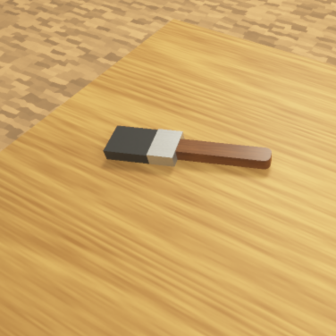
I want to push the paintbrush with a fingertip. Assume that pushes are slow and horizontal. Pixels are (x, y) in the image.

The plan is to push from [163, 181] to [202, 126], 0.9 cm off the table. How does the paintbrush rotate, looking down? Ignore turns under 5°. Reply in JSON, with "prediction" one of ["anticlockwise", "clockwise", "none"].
{"prediction": "anticlockwise"}
